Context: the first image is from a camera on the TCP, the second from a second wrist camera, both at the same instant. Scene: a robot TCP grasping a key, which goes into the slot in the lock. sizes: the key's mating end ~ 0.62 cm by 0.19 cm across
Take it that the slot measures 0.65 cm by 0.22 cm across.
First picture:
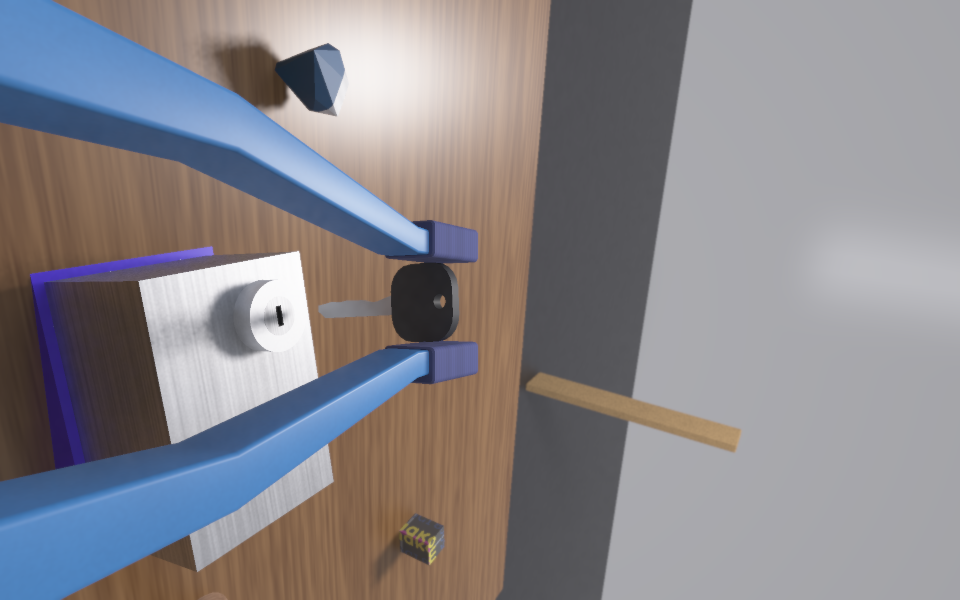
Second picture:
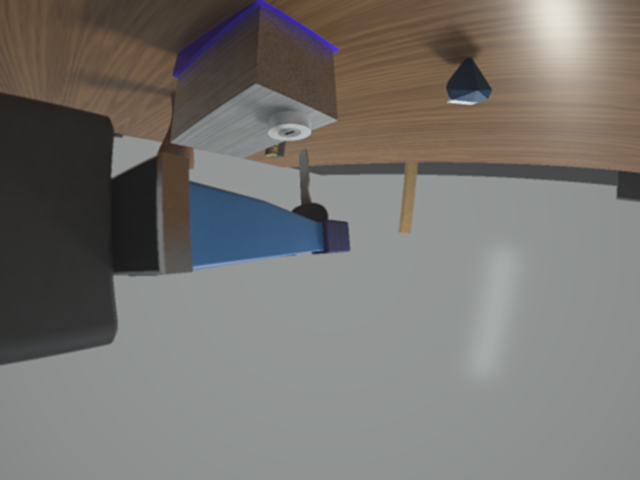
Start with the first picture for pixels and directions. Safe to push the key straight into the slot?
No. Swing the key's tail end 3° toward the bottom of the picture and 4° away from the viewer, pivoting on its leading end. Twist it 12° anticlockwise, as seen from its tail end. Shift the key 2.6 mm toward the bottom of the picture and 10.9 mm toward the viewer. Then slide it straight in.
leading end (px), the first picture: x=320, y=308
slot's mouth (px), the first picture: x=279, y=315
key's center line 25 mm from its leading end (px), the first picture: x=378, y=305
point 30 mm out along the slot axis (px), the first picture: x=354, y=318
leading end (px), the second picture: x=304, y=149
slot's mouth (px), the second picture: x=289, y=132
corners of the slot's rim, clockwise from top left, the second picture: x=283, y=134, x=292, y=130, x=295, y=131, x=286, y=135
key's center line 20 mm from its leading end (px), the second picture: x=306, y=183
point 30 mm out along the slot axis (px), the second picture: x=290, y=188
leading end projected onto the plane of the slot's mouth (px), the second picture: x=304, y=138
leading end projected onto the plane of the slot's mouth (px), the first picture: x=306, y=308
